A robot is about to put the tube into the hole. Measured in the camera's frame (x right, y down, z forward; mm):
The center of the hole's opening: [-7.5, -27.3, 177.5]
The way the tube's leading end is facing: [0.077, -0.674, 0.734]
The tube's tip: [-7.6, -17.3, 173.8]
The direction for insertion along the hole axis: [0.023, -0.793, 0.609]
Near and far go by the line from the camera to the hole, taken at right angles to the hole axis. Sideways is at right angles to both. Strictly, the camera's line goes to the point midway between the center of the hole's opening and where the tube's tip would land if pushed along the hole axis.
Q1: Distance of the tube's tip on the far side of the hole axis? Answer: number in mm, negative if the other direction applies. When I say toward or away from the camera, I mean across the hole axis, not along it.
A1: 3.1
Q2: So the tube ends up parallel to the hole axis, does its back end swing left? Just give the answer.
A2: No
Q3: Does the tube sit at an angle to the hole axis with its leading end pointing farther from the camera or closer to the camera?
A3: Farther
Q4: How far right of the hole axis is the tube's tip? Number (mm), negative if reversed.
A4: 0.4
